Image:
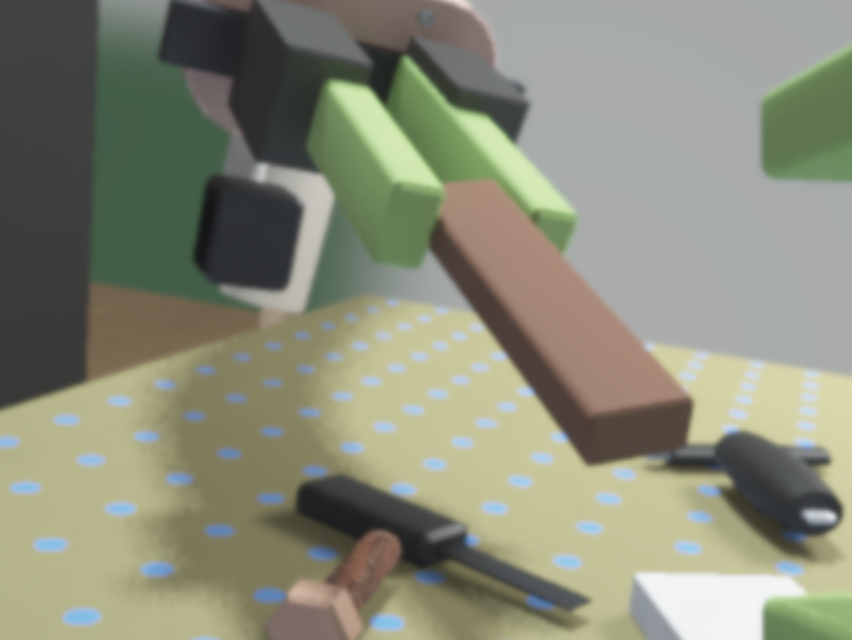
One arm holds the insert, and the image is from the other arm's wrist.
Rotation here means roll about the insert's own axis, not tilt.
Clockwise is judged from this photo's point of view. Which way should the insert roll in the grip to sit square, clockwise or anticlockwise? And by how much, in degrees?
16 degrees clockwise
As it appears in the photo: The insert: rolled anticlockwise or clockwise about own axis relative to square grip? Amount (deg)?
16 degrees anticlockwise
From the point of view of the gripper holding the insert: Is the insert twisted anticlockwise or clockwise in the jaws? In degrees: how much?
16 degrees clockwise
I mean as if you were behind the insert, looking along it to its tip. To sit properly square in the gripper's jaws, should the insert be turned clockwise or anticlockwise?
Anticlockwise
